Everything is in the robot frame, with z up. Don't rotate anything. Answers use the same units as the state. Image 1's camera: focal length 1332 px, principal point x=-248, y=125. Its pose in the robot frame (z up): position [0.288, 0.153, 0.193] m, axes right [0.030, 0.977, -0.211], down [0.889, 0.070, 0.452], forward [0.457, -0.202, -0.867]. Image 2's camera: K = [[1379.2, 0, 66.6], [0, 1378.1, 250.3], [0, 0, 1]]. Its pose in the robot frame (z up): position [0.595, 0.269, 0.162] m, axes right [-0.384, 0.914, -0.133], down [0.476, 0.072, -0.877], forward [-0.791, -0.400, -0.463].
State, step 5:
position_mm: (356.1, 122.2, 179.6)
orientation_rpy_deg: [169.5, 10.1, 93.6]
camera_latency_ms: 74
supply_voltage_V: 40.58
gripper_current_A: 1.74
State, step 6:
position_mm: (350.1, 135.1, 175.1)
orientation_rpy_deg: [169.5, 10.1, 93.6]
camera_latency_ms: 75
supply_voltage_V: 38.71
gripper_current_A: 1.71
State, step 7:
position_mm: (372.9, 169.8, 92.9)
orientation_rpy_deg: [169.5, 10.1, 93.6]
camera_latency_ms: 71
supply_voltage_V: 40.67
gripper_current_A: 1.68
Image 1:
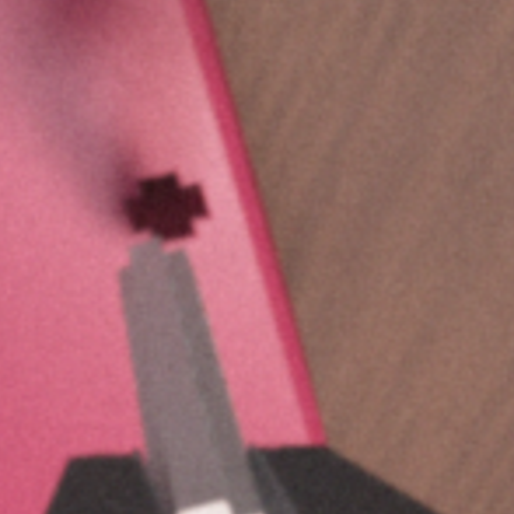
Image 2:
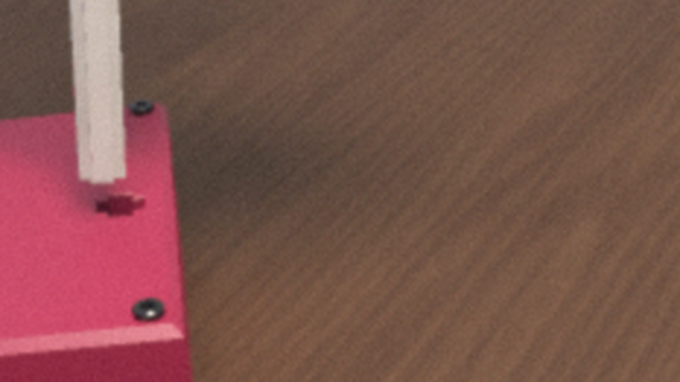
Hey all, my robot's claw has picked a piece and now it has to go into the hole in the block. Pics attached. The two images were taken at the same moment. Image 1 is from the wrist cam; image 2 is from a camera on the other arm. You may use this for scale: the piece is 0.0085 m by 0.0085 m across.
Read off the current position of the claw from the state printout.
(372.9, 169.8, 92.9)
